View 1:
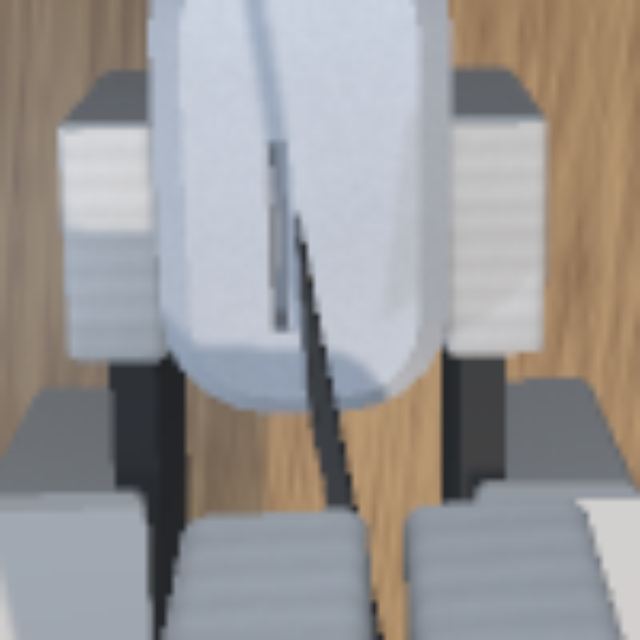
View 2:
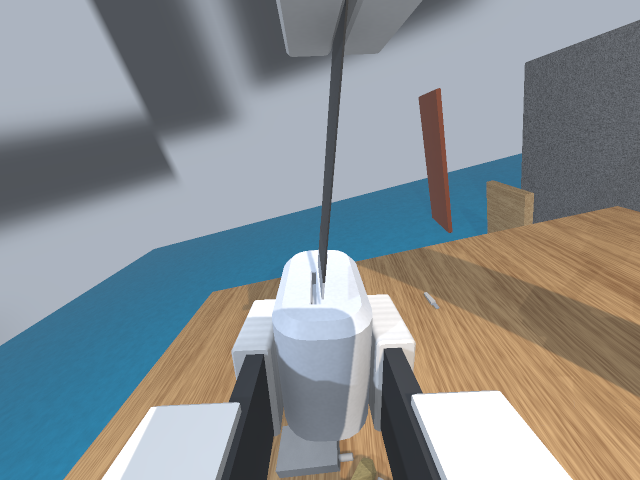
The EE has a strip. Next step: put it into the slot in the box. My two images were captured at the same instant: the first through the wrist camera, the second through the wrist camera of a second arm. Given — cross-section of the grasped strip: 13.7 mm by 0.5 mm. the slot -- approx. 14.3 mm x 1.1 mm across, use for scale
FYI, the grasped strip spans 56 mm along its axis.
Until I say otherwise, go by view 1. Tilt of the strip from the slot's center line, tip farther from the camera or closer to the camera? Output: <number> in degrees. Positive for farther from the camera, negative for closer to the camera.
-5
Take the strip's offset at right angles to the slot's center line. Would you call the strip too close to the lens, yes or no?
No
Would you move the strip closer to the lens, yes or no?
Yes
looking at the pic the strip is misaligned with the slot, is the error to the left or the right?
to the right
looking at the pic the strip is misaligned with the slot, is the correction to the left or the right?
to the left
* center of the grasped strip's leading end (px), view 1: [302, 300]
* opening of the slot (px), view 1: [279, 239]
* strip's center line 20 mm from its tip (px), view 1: [330, 454]
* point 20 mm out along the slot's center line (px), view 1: [269, 351]
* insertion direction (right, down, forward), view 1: [-0.03, -0.27, 0.96]
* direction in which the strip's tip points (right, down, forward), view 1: [-0.13, -0.35, 0.93]
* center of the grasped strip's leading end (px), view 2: [320, 279]
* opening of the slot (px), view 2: [313, 285]
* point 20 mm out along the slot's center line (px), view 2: [309, 203]
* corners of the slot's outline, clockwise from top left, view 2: [311, 271], [316, 271], [316, 303], [311, 303]
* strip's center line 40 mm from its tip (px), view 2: [336, 58]
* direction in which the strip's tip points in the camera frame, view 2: [-0.06, 0.89, 0.44]
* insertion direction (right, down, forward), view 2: [0.04, 0.93, 0.36]
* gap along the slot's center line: 3.7 mm
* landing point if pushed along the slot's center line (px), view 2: [321, 293]
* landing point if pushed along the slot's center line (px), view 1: [303, 281]
